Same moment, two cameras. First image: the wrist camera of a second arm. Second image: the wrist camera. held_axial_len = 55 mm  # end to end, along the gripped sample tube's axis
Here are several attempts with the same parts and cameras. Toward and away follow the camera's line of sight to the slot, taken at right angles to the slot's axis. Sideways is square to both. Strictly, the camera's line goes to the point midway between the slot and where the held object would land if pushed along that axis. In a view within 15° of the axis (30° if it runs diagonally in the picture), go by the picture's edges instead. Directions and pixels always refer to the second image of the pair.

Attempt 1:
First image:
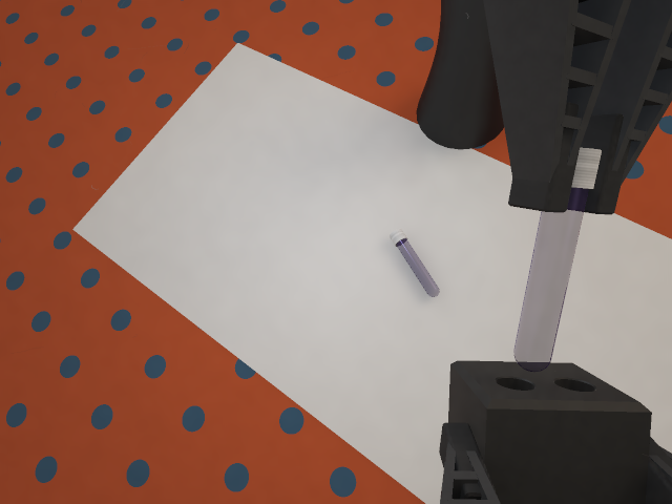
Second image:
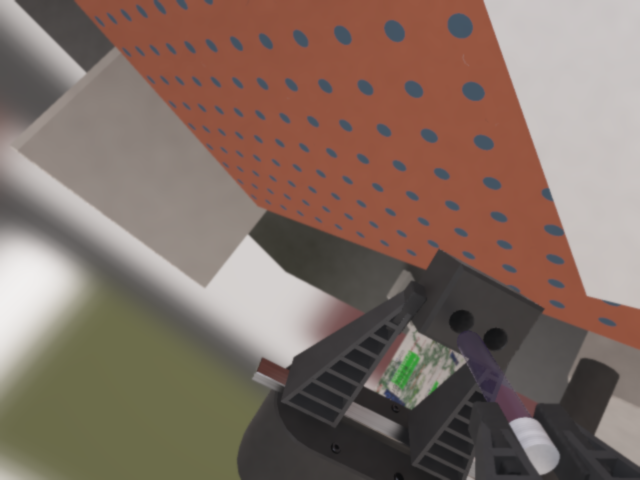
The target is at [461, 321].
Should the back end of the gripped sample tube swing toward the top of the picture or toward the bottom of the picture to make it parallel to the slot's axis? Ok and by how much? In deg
10° up
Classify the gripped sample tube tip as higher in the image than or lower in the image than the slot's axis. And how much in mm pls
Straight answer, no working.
3.9 mm lower
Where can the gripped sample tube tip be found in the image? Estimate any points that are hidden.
[465, 336]

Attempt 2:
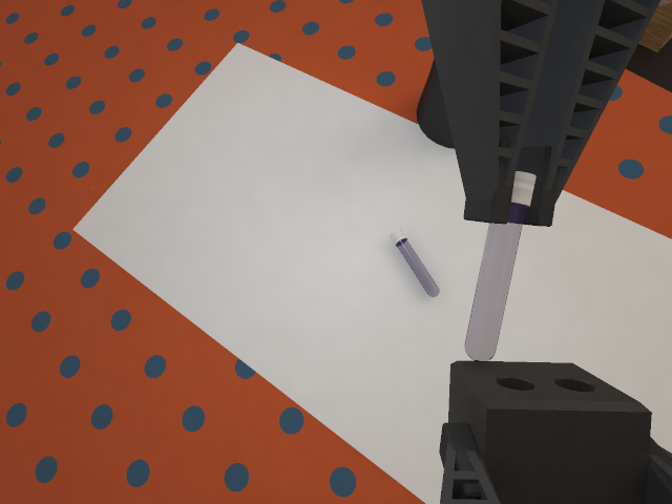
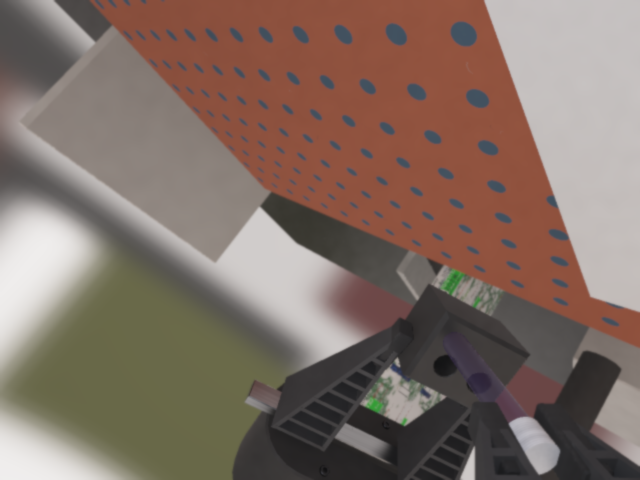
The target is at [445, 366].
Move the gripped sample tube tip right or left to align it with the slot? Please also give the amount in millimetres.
6.8 mm left
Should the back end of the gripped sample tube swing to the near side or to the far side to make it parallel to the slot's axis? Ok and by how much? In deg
8° to the near side
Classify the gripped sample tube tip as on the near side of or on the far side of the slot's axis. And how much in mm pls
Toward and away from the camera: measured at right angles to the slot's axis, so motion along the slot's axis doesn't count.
11.6 mm to the near side
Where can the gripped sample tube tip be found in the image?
[450, 337]

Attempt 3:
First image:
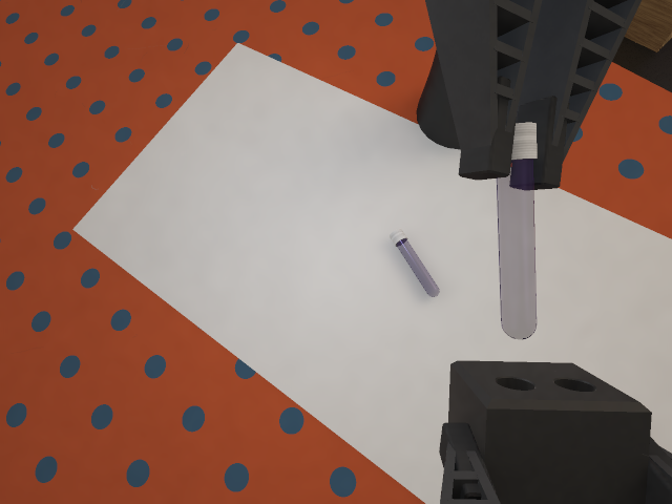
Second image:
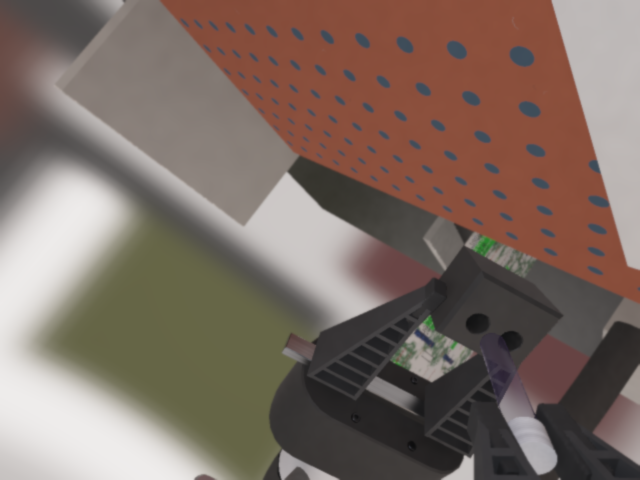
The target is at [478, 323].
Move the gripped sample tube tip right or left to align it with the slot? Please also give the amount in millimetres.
1.5 mm left
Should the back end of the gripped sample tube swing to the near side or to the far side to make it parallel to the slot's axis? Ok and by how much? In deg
3° to the far side
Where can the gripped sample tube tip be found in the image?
[490, 338]
